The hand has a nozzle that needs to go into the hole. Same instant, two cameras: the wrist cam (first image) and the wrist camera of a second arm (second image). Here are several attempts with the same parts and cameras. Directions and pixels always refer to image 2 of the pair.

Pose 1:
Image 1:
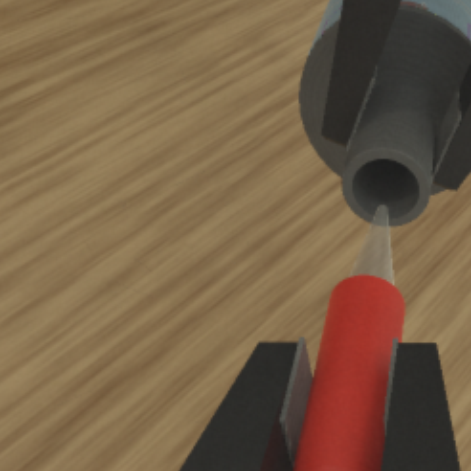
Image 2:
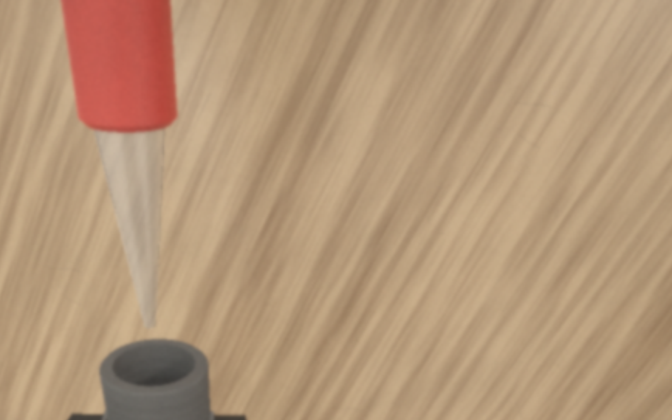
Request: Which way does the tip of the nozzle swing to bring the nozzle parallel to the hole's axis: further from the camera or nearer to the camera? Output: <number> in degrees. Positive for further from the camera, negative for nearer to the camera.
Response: 0
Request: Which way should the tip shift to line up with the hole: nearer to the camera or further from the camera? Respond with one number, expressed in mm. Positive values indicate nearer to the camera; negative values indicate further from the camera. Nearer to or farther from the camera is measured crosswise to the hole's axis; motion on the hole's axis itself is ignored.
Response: 0.0
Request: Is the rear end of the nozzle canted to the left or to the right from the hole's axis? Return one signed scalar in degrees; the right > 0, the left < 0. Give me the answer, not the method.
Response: 0
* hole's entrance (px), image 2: [154, 363]

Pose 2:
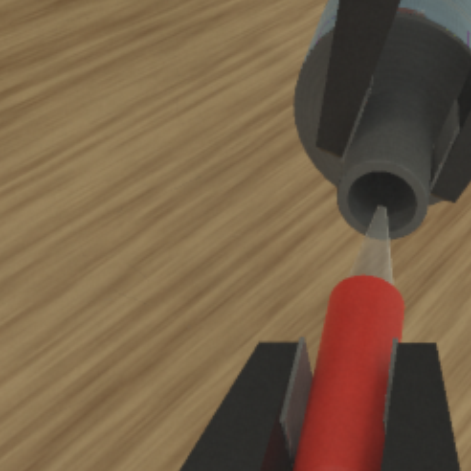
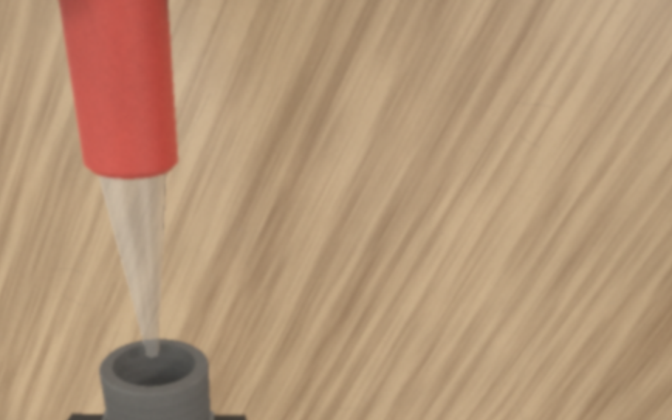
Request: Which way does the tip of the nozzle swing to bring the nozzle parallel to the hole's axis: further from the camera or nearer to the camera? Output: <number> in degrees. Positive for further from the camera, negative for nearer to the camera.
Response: 0
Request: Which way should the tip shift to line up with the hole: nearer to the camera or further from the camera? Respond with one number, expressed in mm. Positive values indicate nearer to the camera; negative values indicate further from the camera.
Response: 0.7
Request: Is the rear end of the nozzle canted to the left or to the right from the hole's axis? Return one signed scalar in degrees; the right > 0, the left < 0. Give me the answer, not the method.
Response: 0
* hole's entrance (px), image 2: [154, 363]

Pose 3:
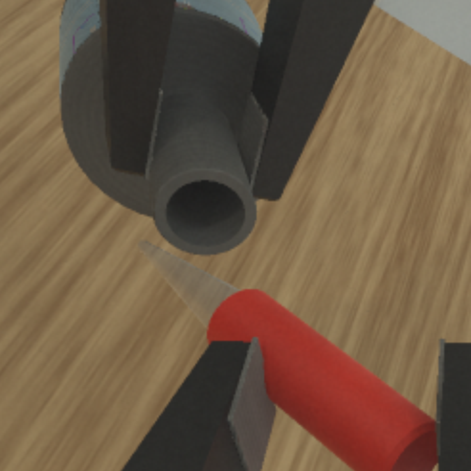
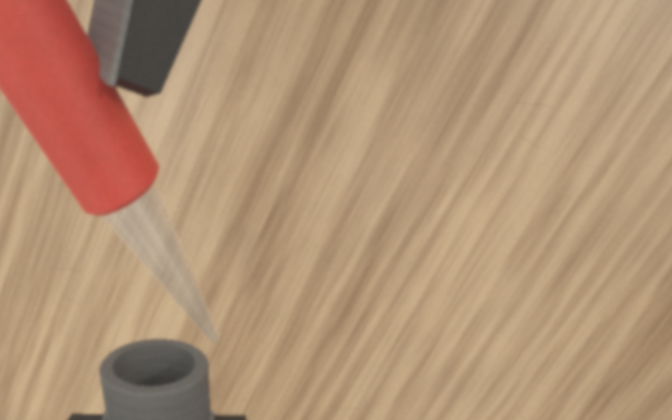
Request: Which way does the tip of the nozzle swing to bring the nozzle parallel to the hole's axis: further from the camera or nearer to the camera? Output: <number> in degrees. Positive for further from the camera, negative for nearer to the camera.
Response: -7
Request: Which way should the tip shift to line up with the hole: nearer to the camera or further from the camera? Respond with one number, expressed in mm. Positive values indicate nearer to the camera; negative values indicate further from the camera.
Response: 7.8
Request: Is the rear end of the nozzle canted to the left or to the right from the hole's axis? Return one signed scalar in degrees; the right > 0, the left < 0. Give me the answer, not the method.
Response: -26
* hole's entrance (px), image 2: [154, 363]

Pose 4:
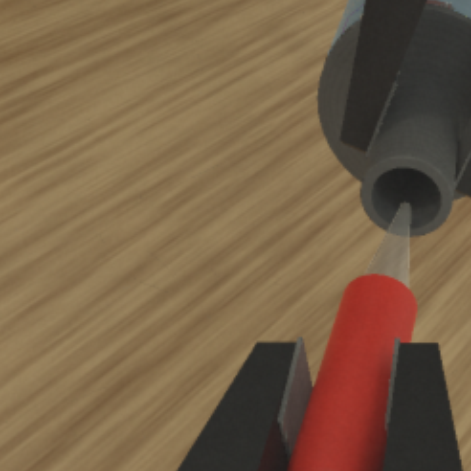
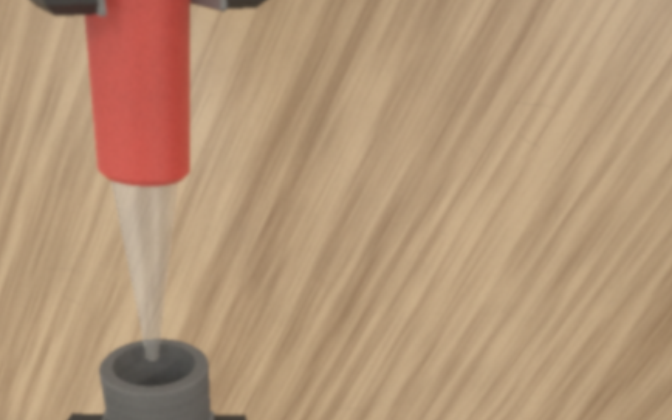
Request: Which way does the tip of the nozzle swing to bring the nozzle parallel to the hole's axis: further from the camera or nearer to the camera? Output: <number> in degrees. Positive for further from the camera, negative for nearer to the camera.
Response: 1
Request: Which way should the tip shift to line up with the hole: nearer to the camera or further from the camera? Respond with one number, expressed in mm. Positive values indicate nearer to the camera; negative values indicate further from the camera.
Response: 1.8
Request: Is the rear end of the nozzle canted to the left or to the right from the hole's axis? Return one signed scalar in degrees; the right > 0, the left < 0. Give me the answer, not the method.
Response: 3
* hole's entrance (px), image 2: [154, 363]
